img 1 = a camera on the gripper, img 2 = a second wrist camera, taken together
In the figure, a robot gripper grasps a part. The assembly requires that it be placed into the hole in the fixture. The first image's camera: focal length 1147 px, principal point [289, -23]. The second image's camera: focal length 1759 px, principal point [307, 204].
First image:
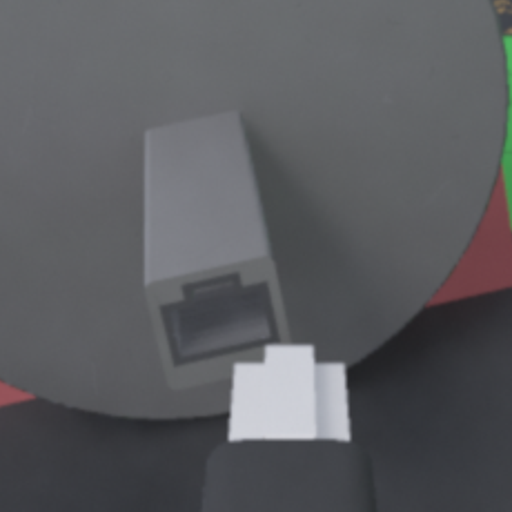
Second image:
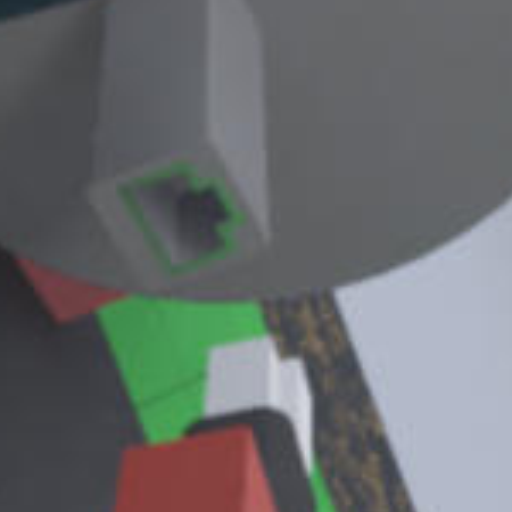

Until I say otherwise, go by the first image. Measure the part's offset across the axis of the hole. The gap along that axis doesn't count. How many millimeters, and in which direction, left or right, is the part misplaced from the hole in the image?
6.8 mm, right
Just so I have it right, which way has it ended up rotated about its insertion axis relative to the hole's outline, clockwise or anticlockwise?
Clockwise
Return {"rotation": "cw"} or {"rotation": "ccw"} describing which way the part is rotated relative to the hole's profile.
{"rotation": "cw"}
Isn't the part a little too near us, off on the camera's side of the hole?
Yes
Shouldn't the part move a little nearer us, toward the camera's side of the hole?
No
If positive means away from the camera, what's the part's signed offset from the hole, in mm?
-6.3 mm
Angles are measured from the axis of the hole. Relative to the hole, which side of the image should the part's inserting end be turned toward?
Left
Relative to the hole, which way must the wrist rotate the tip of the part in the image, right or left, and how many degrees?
Left, 7 degrees
